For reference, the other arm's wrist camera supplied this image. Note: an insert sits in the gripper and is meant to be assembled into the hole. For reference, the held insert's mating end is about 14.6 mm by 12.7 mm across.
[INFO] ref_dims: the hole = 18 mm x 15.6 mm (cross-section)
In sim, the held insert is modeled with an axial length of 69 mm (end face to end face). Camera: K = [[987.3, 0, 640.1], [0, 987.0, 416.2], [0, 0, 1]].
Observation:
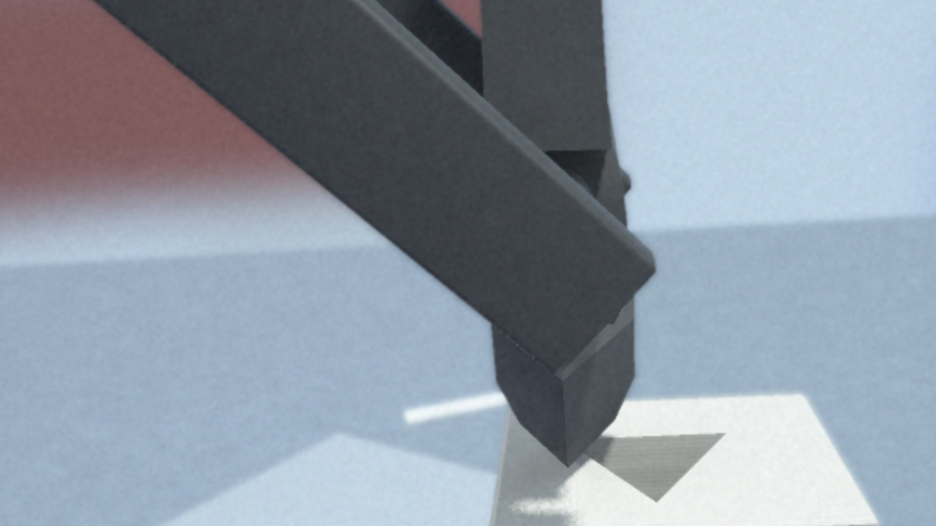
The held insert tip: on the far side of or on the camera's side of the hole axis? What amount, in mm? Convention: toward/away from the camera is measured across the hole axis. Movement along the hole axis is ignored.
0.4 mm to the camera's side

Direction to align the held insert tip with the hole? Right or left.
right

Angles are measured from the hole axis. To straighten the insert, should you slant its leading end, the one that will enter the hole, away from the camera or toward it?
toward

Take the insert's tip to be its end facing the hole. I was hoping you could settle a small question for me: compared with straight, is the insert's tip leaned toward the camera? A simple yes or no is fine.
No
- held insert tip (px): (567, 436)
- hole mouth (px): (648, 456)
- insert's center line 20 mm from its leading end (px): (558, 254)
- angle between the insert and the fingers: 46.6°
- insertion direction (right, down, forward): [0.02, 0.92, 0.39]
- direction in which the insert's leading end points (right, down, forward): [0.01, 0.86, 0.52]
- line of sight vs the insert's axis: 57.9°
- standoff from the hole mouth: 2.7 mm
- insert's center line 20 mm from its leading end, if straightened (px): (558, 245)
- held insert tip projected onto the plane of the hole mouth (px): (569, 460)
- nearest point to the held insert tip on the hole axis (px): (648, 432)
